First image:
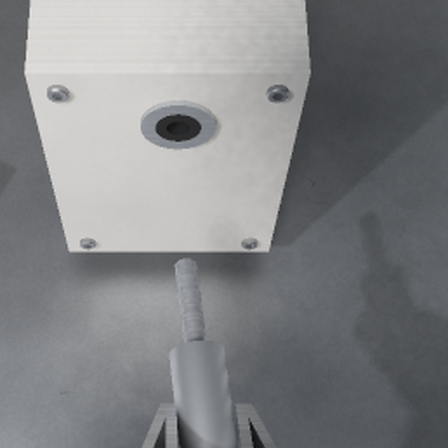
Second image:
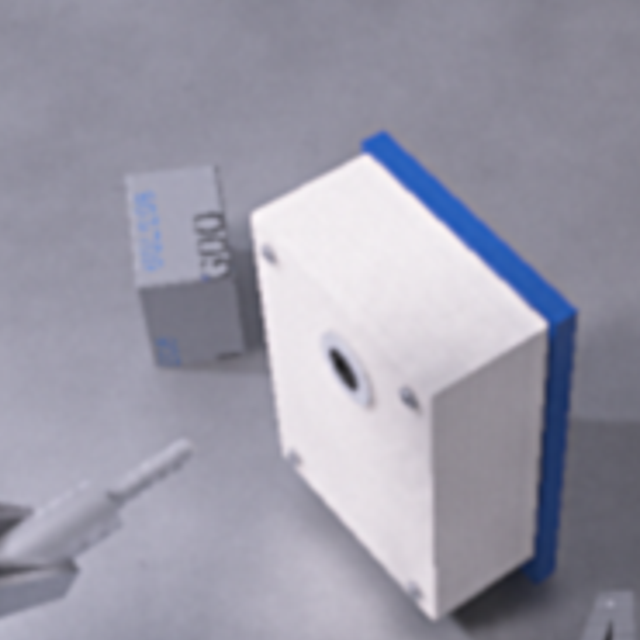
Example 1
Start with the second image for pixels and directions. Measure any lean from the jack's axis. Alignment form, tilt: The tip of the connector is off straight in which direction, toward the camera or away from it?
The tip is off straight by 6° away from the camera.
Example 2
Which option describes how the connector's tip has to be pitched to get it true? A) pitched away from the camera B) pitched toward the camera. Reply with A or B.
B
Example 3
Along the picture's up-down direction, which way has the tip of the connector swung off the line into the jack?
Upward
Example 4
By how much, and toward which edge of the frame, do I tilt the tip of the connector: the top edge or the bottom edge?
3° toward the bottom edge
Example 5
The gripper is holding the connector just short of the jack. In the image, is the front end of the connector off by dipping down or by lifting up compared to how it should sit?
up
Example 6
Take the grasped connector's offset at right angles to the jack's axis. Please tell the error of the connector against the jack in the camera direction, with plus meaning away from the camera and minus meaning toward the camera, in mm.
-4.4 mm
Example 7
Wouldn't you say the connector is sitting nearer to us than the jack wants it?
Yes
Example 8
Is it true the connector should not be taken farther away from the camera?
No
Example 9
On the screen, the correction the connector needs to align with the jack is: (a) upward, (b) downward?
(b) downward
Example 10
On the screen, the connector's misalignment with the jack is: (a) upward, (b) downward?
(a) upward
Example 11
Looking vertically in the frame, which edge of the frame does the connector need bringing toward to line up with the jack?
The bottom edge
